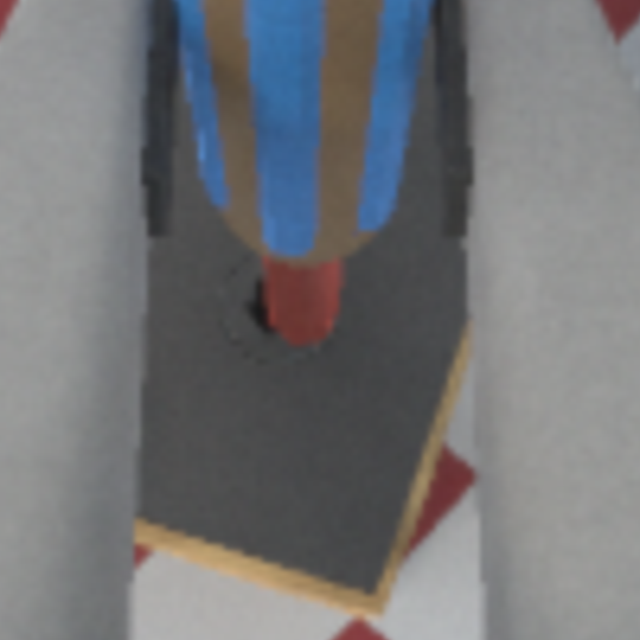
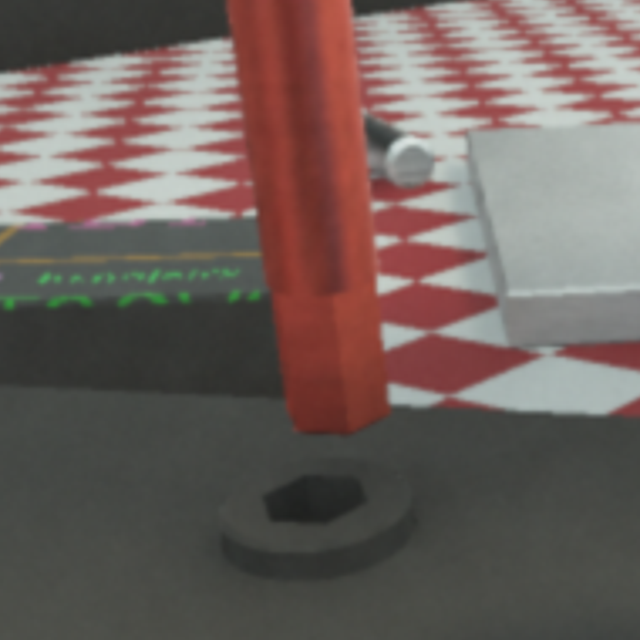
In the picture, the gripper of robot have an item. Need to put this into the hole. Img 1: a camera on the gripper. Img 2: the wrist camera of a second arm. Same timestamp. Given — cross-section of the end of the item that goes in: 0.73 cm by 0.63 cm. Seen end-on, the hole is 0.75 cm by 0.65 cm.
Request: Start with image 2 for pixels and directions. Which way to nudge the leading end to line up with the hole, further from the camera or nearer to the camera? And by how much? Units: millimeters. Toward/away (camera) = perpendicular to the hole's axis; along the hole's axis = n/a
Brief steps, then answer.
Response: Leading end at (339, 416), hole at (314, 499)
Gap along the axis ≈ 4.6 mm
Pushed straight in, it lands at (346, 478)
Its miss has a component of 16.0 px further from the camera
Scale that way ≈ 6.83 px/mm
Offset = 16.0 / 6.83 = 2.3 mm
So: Nearer, 2.3 mm
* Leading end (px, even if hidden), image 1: (302, 315)
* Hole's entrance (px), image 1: (279, 304)
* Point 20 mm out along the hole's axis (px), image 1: (277, 267)
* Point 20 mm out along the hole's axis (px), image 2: (277, 211)
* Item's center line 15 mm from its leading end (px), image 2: (313, 201)
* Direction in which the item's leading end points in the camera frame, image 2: [0.05, 0.91, 0.41]
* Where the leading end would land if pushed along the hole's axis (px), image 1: (302, 322)
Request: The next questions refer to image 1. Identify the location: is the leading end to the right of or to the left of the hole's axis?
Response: Right
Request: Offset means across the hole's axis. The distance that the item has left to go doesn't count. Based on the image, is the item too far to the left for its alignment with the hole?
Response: No
